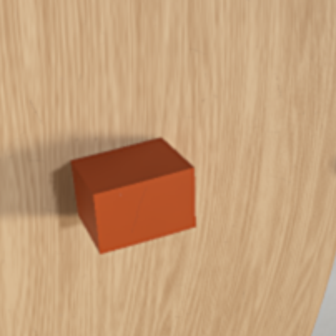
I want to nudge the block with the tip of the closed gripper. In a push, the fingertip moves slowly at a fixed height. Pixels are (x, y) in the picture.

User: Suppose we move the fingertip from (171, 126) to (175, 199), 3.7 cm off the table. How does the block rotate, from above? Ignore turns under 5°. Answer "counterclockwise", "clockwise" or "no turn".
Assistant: clockwise

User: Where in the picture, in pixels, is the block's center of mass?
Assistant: (133, 193)
